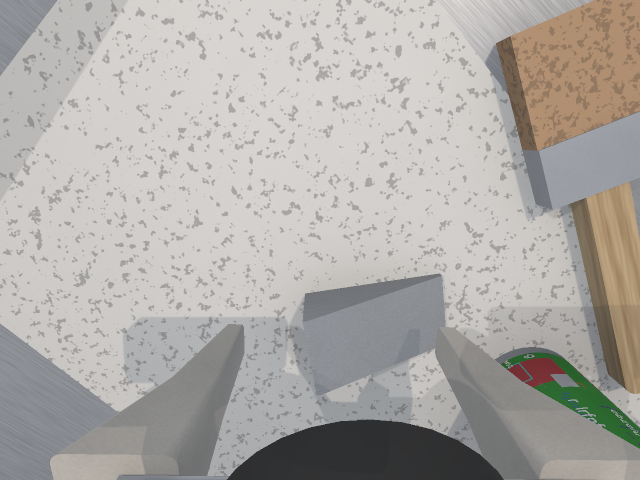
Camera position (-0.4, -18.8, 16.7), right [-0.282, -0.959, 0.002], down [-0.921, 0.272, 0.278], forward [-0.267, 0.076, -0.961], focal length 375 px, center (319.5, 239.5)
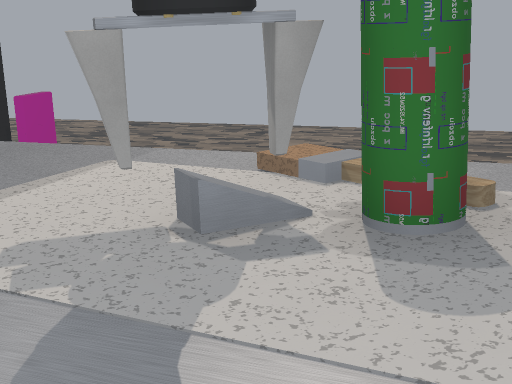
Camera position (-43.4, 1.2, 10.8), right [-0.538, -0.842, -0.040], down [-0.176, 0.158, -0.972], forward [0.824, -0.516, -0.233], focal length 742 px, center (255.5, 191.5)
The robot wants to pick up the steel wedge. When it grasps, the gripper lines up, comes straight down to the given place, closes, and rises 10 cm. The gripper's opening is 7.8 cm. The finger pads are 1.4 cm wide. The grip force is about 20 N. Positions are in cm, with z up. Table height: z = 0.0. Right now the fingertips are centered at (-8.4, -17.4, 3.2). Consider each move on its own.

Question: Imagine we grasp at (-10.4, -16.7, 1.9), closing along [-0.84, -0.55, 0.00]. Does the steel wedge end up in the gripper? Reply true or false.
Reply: false

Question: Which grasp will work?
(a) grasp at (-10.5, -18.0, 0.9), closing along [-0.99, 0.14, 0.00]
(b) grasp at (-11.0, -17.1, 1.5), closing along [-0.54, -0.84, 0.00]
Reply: (a)

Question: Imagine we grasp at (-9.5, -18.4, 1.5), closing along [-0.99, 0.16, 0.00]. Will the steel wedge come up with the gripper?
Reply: Yes.

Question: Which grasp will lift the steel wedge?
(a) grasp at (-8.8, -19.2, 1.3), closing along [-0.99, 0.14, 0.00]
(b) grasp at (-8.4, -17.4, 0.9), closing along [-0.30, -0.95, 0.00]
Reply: (a)

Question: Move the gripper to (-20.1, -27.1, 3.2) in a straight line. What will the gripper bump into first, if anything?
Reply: The can

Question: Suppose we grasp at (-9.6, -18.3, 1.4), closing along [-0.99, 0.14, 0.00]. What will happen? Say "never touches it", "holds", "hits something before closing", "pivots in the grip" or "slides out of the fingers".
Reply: holds

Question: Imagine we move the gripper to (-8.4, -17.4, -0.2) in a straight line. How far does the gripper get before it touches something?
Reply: About 2.4 cm

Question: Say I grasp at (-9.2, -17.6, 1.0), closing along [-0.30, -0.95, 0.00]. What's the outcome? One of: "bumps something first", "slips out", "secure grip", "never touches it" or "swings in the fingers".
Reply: slips out
